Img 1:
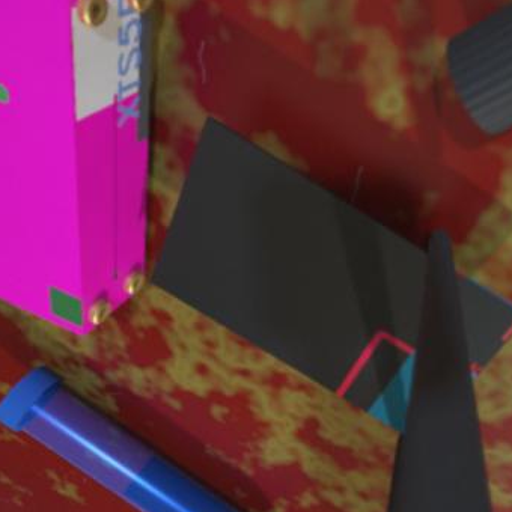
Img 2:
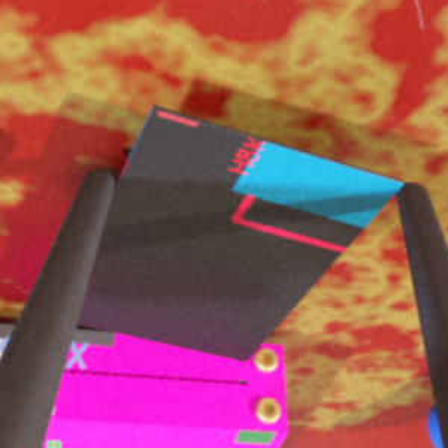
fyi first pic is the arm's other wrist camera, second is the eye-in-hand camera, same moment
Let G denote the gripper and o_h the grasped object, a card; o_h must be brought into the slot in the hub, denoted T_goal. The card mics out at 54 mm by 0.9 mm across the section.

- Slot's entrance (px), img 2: [152, 376]
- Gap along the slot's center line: 14 mm
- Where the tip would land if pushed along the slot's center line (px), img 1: [125, 184]
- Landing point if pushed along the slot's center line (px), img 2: [147, 363]
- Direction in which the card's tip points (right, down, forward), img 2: [-0.37, 0.65, 0.67]
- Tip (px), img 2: [152, 340]
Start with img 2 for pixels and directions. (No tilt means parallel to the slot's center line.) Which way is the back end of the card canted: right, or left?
It's canted right.
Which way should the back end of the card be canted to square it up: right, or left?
It should be canted left.
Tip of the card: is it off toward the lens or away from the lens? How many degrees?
Toward the lens, 3°
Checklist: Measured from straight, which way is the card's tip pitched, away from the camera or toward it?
The tip is pitched 3° toward the camera.
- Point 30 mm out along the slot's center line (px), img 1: [224, 243]
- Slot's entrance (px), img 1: [116, 195]
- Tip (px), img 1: [176, 206]
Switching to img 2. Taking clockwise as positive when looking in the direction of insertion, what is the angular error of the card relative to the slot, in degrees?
3°
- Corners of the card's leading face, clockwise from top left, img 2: [59, 317], [240, 358], [240, 361], [59, 320]
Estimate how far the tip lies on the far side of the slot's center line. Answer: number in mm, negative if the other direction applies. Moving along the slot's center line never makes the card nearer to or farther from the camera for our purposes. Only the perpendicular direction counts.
3
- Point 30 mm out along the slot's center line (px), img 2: [164, 326]
